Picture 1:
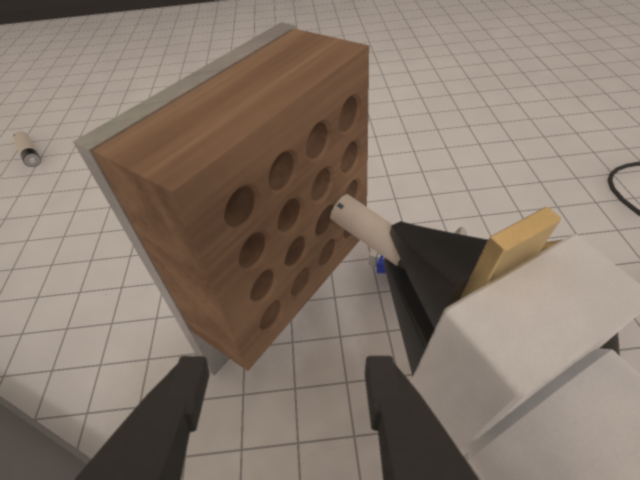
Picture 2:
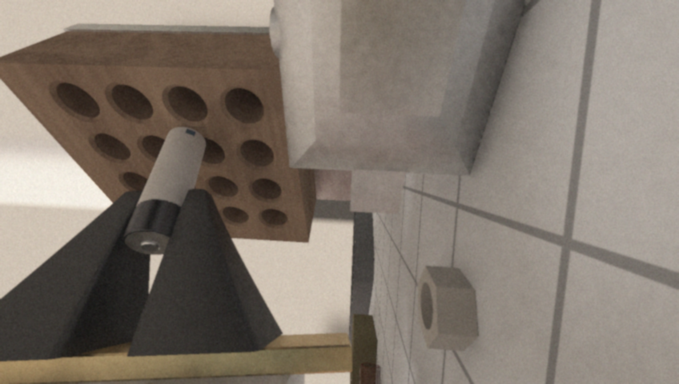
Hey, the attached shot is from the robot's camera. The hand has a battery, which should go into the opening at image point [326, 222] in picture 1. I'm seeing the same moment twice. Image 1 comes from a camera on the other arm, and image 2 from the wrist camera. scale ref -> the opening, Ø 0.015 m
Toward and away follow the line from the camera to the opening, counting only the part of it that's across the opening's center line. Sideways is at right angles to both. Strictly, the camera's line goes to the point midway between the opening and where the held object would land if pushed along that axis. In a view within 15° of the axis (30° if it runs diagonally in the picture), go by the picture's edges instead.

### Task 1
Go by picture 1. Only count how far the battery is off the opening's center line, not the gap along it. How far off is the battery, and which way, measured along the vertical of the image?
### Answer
9.1 mm toward the top

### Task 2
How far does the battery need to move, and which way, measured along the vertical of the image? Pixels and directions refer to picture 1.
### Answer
9.1 mm toward the bottom

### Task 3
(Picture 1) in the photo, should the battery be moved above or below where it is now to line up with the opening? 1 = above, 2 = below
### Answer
2

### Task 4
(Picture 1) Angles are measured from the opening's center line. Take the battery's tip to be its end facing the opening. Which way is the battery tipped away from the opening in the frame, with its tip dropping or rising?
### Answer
rising

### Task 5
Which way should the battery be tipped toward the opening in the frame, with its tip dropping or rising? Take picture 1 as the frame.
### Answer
dropping

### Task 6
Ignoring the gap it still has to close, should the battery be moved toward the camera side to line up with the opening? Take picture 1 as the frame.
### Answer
Yes

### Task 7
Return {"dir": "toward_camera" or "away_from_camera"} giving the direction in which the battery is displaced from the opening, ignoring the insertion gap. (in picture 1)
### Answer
{"dir": "away_from_camera"}

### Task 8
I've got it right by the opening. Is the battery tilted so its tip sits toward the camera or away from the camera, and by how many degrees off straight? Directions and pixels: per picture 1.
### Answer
Tip toward the camera, 8°

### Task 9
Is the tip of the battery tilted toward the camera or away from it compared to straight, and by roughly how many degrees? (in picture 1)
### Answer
Toward the camera, 8°

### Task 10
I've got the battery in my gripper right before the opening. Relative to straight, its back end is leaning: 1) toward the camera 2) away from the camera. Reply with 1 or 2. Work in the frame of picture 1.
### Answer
2
